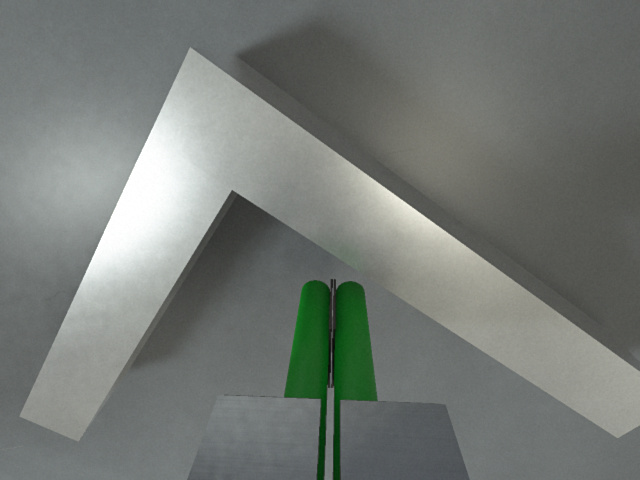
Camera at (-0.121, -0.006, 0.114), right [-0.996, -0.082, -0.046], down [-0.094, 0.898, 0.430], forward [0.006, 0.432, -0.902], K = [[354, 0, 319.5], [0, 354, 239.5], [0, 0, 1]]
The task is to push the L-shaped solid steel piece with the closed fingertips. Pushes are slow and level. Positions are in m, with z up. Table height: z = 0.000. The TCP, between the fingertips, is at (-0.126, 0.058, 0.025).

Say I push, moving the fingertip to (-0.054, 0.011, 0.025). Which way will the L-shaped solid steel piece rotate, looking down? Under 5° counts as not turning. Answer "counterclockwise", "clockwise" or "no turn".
no turn
